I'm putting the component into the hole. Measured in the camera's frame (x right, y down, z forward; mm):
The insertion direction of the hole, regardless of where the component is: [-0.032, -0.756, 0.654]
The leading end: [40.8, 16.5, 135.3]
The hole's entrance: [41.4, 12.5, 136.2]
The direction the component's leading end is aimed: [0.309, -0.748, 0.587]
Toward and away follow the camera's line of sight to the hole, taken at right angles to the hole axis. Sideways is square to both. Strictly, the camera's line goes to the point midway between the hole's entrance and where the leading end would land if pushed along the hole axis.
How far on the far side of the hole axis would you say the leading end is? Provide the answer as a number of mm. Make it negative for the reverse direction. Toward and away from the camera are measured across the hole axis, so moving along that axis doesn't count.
1.5

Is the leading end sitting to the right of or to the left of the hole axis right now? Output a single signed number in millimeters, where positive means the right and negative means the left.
-1.4

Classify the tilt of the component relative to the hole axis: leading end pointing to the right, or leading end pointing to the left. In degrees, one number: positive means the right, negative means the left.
19
